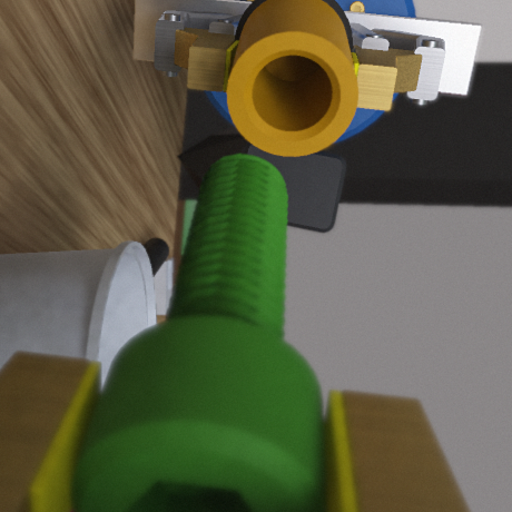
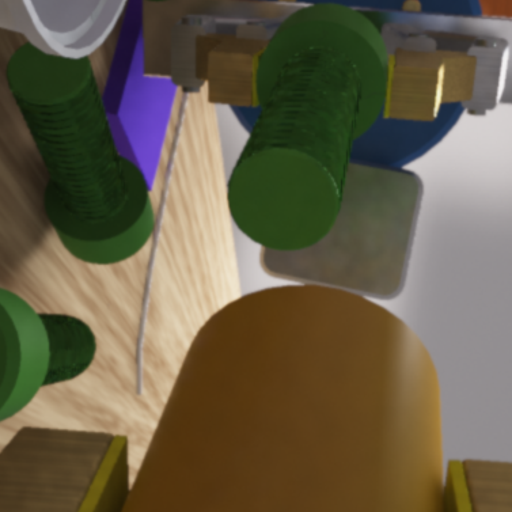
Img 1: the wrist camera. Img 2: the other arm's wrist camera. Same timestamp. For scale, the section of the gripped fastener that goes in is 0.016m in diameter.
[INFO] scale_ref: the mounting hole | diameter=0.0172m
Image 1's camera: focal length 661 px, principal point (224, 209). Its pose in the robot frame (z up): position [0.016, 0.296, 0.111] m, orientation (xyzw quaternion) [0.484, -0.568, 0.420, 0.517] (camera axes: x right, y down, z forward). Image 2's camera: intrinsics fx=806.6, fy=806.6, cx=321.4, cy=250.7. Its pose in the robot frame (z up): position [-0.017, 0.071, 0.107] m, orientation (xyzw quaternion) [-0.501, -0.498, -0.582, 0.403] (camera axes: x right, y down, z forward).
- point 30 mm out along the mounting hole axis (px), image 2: (334, 256)

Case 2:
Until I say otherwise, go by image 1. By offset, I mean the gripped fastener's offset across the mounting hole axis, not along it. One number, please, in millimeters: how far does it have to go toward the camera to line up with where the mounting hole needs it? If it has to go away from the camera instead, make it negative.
+7.7 mm

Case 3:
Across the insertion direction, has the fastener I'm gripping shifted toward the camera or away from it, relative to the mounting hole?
It has shifted away from the camera.
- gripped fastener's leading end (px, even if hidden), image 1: (243, 191)
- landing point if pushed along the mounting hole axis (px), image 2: (241, 327)
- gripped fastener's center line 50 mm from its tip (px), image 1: (213, 399)
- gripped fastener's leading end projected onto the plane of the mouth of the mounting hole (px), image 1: (253, 127)
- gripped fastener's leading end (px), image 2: (282, 203)
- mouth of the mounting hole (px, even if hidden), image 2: (309, 393)
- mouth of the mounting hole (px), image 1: (291, 97)
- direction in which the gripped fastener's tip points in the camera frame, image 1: [0.09, -0.50, 0.86]
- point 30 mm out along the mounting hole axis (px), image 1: (290, 158)
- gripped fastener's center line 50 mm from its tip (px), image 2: (320, 87)
